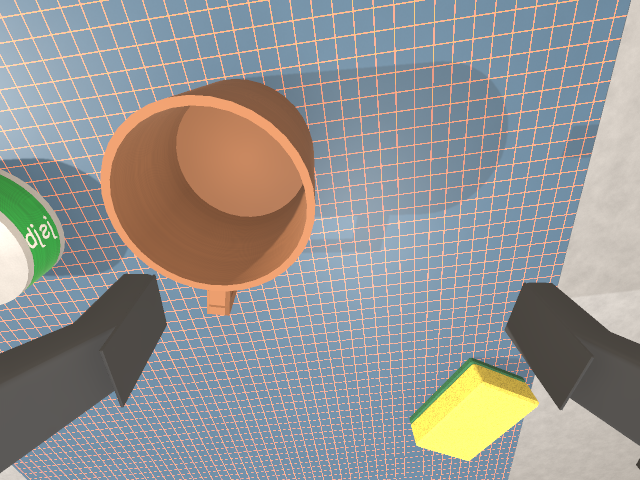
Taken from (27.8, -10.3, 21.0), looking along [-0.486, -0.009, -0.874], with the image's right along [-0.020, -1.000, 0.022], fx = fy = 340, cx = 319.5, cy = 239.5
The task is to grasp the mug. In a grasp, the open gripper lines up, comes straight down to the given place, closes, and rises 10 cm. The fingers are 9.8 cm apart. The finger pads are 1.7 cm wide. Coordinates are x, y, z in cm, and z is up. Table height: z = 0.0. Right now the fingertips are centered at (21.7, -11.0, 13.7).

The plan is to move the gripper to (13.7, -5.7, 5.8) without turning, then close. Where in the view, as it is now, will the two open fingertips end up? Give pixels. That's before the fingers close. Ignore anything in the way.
(155, 324) and (322, 327)

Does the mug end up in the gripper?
No
